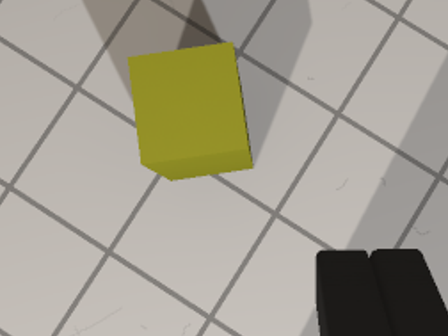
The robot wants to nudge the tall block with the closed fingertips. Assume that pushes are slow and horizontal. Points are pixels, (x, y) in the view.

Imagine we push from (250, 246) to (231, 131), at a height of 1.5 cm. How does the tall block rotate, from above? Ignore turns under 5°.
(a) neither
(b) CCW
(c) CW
b
